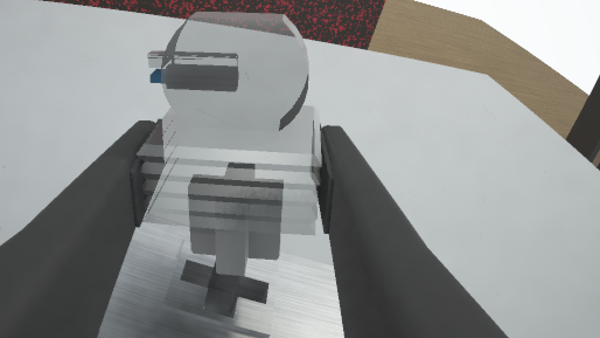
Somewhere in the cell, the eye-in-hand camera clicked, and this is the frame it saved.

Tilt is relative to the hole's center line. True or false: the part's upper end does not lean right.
true
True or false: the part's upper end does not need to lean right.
false
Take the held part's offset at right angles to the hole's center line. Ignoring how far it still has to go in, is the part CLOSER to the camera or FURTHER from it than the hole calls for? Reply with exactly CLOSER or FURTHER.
FURTHER
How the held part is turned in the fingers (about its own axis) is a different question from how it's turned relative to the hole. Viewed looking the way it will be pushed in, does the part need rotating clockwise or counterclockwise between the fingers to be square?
counterclockwise
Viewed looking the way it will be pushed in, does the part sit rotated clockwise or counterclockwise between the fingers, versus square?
clockwise
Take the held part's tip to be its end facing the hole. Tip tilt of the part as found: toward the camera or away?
As found, the tip is tilted 5° toward the camera.
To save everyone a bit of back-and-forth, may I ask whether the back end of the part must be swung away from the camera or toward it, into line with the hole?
Toward
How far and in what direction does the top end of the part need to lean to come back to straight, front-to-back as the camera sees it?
5° toward the camera
